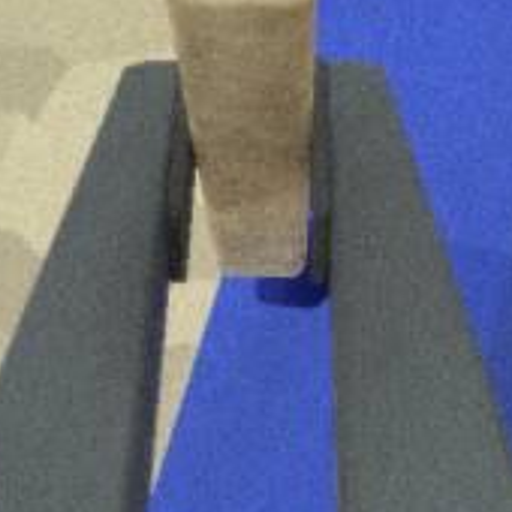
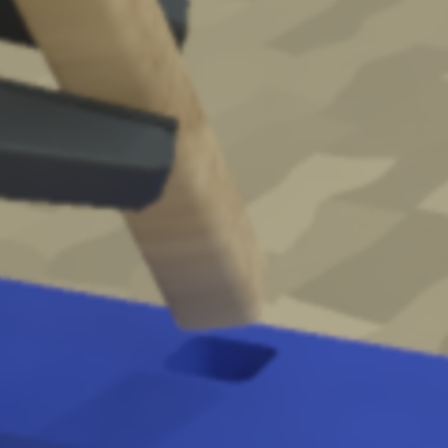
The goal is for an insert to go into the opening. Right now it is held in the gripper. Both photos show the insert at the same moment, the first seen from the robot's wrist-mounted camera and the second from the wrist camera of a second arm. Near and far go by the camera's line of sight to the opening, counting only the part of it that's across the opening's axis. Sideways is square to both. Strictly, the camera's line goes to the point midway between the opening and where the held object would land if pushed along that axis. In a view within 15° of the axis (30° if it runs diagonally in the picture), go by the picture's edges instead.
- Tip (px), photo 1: x=260, y=233
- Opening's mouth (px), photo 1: x=299, y=263
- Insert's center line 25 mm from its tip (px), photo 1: x=255, y=154
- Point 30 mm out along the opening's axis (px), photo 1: x=136, y=141
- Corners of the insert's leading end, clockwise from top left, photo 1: x=216, y=190, x=305, y=190, x=306, y=277, x=214, y=276
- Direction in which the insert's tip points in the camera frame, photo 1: [0.03, 0.35, 0.94]
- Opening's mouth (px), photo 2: x=220, y=358
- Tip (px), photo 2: x=221, y=290
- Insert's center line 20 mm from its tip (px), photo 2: x=168, y=175
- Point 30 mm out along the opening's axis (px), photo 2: x=218, y=88
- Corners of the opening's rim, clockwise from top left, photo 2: x=155, y=368, x=196, y=332, x=284, y=348, x=245, y=385
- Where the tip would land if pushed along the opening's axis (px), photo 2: x=221, y=358
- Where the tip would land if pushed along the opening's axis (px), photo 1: x=299, y=262
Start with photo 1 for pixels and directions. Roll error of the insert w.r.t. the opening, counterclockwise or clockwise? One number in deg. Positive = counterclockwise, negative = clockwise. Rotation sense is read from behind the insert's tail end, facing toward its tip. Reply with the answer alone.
15
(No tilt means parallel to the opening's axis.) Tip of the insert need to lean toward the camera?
Yes
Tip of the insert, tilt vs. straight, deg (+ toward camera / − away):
-33°
